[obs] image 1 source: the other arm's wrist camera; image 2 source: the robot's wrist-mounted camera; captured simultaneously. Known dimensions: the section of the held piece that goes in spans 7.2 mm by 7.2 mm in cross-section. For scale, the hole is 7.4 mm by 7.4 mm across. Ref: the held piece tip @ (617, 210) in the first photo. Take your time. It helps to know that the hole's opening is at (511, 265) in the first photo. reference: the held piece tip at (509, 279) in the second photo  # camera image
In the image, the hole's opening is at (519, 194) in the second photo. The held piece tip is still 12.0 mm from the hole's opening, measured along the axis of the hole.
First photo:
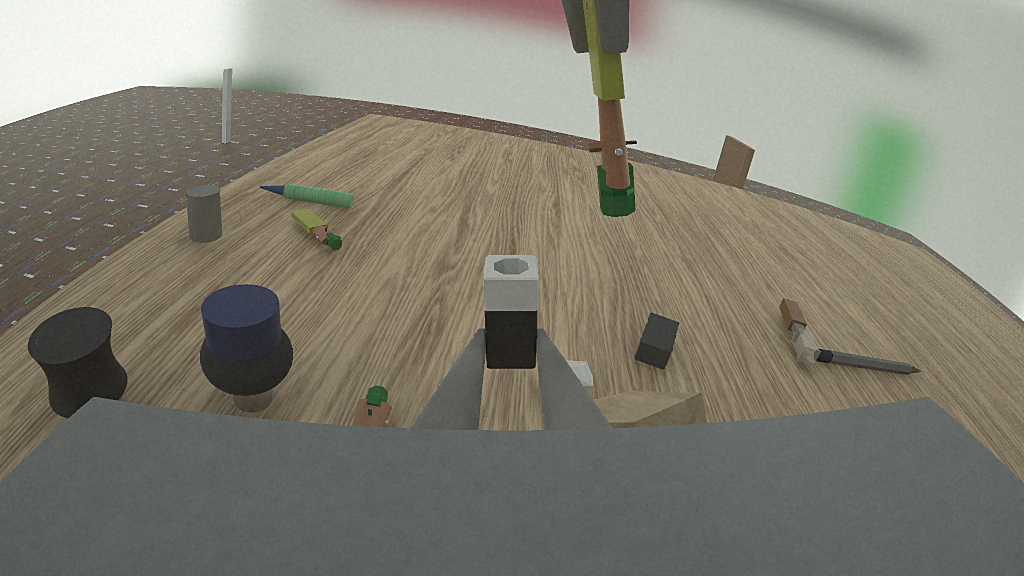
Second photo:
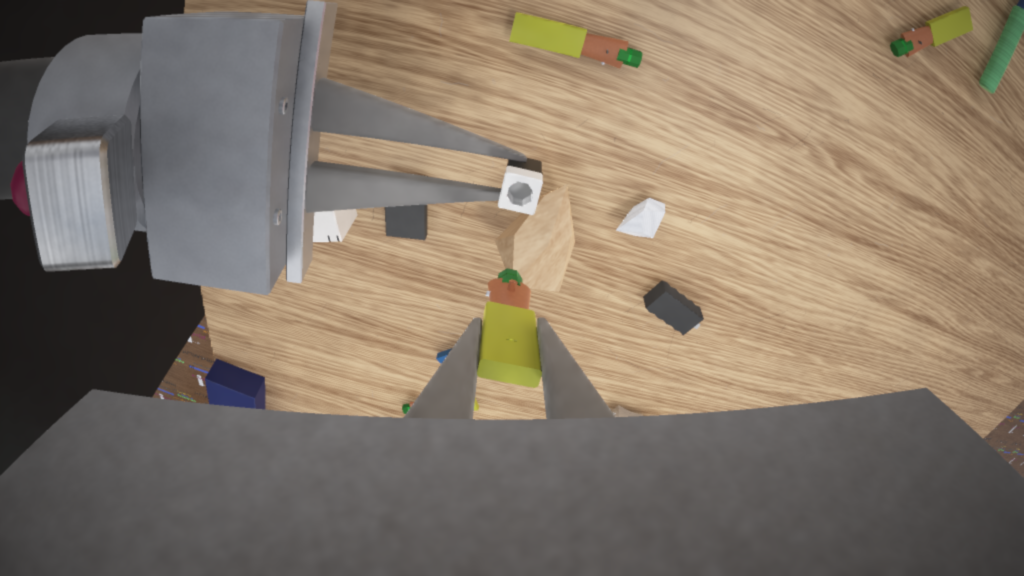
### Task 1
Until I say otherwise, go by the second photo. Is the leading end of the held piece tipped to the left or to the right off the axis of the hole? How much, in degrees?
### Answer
left, 2 degrees
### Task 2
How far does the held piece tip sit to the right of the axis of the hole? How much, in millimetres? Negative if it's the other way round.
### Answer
-0.3
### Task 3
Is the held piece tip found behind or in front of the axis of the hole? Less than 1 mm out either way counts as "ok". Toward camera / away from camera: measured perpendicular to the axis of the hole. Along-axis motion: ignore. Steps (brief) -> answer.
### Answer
The second photo: leading end at (509, 279), hole at (519, 194)
The first photo: leading end at (617, 210), hole at (511, 265)
Let g be the gap along the axis, d the offset away from the second photo's camera, and s the offset to the right in the second photo
s ≈ -0.3 mm
In the second photo it looks 25.5 mm out along the axis: 0.31 g + 0.95 d = 25.5
In the first photo it looks 11.8 mm out along the axis: 0.89 g + 0.05 d + 0.45 s = 11.8
Solving: g = 12.1 mm, d = 22.9 mm
So: behind
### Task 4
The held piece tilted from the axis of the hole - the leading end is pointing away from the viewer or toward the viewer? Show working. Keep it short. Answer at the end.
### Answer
If it were straight, the held piece would be seen about 28° from end-on
It's seen about 20° from end-on
Its rear end leans 28 - 20 = 8° toward the viewer, so its leading end points away from the viewer
So: away
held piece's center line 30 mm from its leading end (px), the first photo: (605, 69)
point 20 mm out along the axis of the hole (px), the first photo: (511, 176)
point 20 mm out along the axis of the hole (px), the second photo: (517, 217)
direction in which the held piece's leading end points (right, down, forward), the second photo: [0.00, -0.36, 0.93]
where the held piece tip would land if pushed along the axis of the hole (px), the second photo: (511, 262)
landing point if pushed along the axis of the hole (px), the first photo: (613, 261)
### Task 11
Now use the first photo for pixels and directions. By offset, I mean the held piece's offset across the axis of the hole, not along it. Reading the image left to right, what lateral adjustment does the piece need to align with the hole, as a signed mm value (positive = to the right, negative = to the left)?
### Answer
-22.4 mm
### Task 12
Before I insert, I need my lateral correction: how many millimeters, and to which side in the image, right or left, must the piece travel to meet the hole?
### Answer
22.4 mm, left
